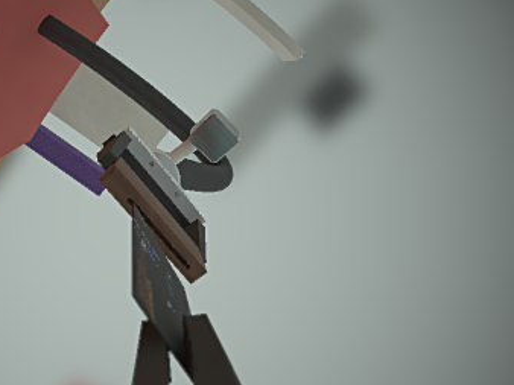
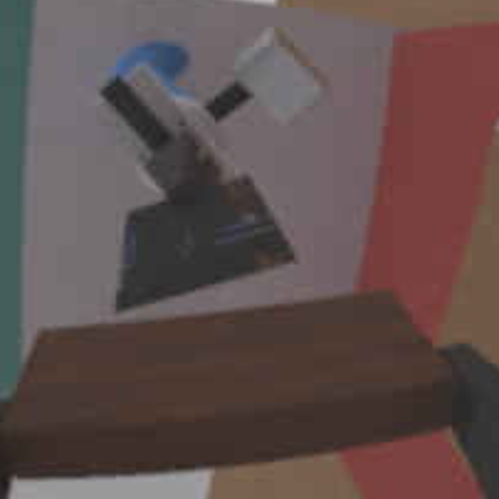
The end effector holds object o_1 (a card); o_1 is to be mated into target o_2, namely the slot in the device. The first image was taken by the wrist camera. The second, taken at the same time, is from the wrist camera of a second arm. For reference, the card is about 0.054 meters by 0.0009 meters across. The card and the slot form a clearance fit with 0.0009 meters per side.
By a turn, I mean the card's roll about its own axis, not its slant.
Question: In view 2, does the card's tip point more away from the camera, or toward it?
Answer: toward

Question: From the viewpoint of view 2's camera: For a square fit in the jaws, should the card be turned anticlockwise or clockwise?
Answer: anticlockwise

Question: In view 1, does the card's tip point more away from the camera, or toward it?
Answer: away

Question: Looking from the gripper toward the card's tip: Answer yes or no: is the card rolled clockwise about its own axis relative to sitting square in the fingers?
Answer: no

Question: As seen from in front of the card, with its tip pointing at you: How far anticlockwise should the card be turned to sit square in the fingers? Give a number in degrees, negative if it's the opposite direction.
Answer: +23

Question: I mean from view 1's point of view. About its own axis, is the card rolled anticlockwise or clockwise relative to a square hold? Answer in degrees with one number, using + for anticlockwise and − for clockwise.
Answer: +23
